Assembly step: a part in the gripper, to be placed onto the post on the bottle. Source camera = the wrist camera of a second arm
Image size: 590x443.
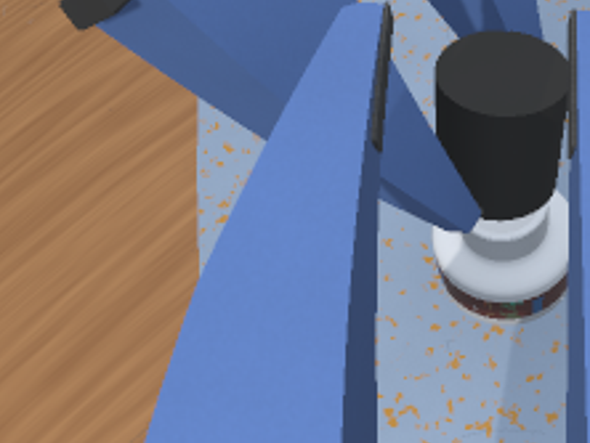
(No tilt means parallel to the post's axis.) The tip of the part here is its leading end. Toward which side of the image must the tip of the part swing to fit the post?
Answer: Right
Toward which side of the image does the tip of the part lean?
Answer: Left
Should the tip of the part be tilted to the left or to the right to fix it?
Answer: The tip should be tilted to the right.
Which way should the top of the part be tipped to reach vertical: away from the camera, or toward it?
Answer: toward
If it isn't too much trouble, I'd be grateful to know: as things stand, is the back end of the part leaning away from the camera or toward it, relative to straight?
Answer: Away
